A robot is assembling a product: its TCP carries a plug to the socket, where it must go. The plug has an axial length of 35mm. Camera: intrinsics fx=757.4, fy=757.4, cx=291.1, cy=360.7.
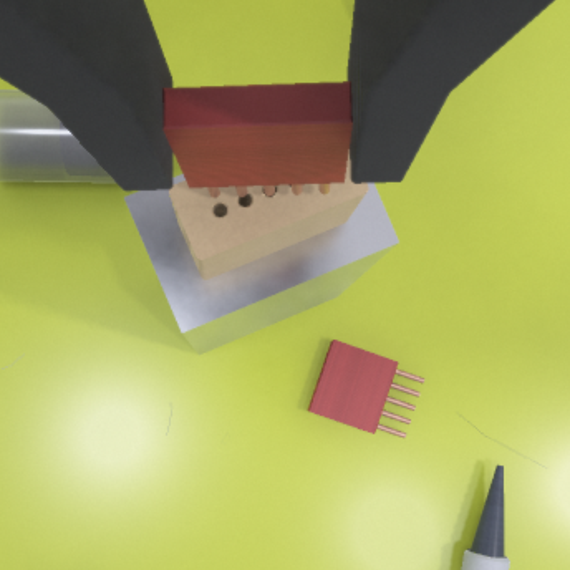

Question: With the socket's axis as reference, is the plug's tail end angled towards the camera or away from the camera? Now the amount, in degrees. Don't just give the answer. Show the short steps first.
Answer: Bottom at (269, 191)
30 mm back along its center line: (259, 120)
If it were straight, that would be at (280, 136)
The difference has a component of 11.3 px away from the camera
At about 6.73 px/mm, that's 11.3 / 6.73 = 1.7 mm
Its tail end leans asin(1.7 / 30) = 3° that way, so its bottom points towards the camera
So: away, 3°

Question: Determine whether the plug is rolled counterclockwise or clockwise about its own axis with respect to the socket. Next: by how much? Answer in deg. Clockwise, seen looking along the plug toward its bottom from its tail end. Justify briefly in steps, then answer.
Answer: Across its bottom, its midline runs from (209, 192) to (329, 189)
Matched to the socket, that would run from (214, 214) to (324, 167)
So it's rolled about 22° clockwise
So: clockwise, 22°

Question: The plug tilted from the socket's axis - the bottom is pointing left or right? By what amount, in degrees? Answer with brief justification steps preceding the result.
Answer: Bottom at (269, 191)
30 mm back along its center line: (259, 120)
If it were straight, that would be at (280, 136)
The difference has a component of 24.0 px left
At about 6.89 px/mm, that's 24.0 / 6.89 = 3.5 mm
Its tail end leans asin(3.5 / 30) = 7° that way, so its bottom points right
So: right, 7°

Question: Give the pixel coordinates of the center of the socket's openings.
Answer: (269, 189)

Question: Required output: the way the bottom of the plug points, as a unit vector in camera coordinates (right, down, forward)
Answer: [0.02, 0.12, 0.99]

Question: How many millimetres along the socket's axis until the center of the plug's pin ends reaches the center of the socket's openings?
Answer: 2.3 mm

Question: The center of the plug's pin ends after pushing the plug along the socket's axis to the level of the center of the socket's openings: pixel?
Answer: (269, 194)
